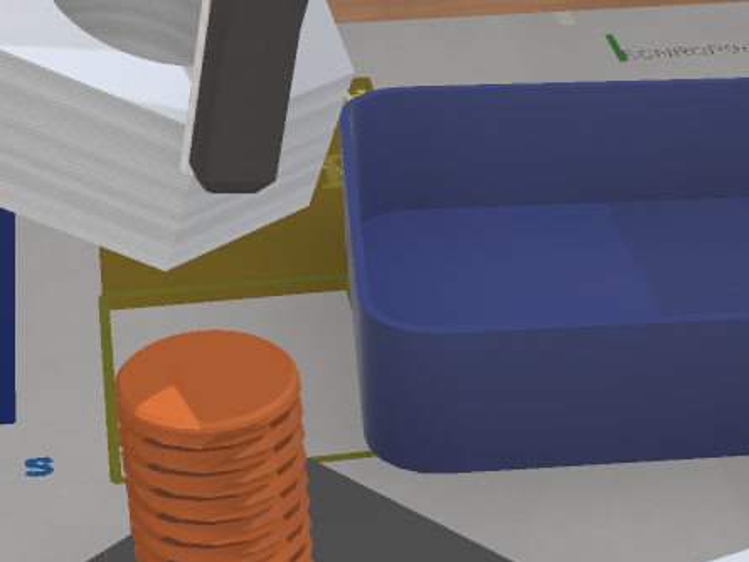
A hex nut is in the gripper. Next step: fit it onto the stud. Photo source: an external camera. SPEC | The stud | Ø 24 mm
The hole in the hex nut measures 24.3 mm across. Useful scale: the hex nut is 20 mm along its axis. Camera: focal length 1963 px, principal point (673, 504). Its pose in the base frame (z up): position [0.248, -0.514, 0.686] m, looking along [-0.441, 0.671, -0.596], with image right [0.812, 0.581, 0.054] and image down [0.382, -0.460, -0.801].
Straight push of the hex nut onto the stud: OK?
No. Swing the hex nut's top 16° left and 15° away from the camera, pivoting on its lower end. Move the hex nut 6.4 mm right and 4.7 mm away from the camera. Then push it straight on.
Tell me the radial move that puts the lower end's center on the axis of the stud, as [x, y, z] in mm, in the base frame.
[0.5, 8.0, 0.0]
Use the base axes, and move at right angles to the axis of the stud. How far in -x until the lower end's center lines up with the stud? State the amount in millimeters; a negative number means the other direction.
-0.5
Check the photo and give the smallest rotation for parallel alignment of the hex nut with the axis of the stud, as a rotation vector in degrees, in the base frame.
[3, -22, 0]
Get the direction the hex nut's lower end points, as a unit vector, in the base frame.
[-0.37, -0.04, -0.93]
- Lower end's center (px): (123, 133)
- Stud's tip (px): (206, 374)
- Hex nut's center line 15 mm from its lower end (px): (149, 30)
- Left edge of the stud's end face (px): (119, 382)
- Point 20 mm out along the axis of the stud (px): (192, 236)
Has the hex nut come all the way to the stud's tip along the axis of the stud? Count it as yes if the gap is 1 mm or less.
No
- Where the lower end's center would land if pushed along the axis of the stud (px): (156, 399)
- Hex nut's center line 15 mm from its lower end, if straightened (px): (108, 9)
